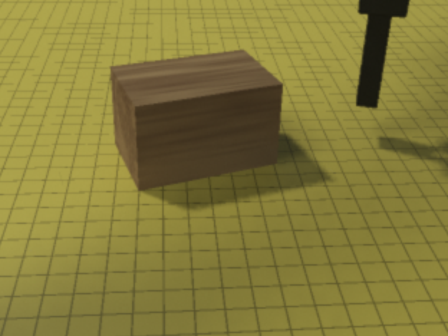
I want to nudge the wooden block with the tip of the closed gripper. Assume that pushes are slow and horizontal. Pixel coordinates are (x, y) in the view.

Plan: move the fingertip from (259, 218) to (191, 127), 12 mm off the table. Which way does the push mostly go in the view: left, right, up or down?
up

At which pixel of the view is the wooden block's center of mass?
(194, 115)

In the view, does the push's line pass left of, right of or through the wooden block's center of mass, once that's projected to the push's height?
Through it

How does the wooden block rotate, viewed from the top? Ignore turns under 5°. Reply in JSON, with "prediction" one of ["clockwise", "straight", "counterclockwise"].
{"prediction": "straight"}
